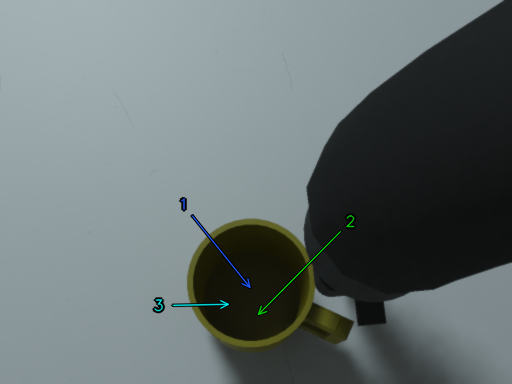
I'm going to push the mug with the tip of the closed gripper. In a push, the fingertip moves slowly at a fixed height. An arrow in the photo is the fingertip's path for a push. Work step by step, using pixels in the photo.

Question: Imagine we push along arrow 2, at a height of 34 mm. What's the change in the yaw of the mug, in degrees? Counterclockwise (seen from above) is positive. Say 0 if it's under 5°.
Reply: Center of mass: [260, 296]
Path: [340, 231] to [258, 314]
Looking along the push, its line passes 7 mm left of the center of mass.
Pushing on the left turns it clockwise.
Answer: -35
